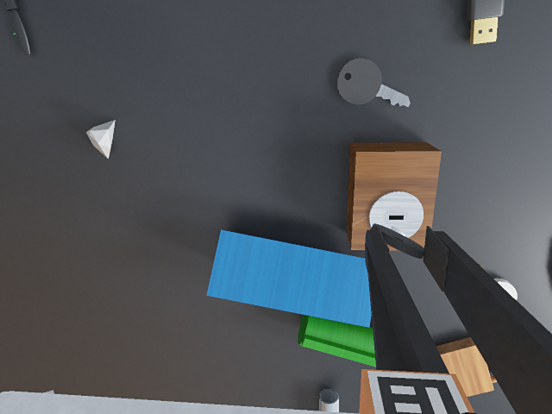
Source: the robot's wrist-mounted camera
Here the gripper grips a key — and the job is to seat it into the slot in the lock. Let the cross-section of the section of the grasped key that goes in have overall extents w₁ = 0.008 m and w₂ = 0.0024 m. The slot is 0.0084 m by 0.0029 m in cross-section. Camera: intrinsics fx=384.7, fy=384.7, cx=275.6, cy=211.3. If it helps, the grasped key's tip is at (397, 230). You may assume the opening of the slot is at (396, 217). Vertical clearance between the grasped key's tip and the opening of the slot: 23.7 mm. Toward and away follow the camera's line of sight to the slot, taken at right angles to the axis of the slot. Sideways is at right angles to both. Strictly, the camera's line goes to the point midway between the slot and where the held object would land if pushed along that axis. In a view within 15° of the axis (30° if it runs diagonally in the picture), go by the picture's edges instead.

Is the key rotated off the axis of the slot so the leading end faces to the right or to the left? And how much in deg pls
3 deg right

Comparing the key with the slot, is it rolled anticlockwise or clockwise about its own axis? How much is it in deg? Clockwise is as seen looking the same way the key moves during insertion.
24 deg clockwise

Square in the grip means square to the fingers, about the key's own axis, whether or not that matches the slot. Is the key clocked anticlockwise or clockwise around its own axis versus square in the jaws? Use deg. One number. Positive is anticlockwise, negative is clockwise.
-25

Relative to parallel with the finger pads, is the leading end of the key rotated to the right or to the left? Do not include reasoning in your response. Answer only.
Right

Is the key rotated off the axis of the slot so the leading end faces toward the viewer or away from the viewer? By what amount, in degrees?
20 deg away

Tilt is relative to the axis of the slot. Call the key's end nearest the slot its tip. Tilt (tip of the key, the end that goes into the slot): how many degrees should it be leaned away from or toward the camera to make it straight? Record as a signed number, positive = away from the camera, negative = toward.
-20°

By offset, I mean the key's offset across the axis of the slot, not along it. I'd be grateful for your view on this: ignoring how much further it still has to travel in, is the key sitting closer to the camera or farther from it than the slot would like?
closer

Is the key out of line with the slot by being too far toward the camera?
Yes

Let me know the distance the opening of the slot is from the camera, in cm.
23.3 cm

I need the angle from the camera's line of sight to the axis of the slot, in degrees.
25

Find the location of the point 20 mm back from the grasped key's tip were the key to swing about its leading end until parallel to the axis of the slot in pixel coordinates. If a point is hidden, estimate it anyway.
(407, 247)

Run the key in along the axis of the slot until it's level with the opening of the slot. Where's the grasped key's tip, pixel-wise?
(387, 214)

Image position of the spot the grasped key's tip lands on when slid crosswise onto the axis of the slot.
(406, 233)
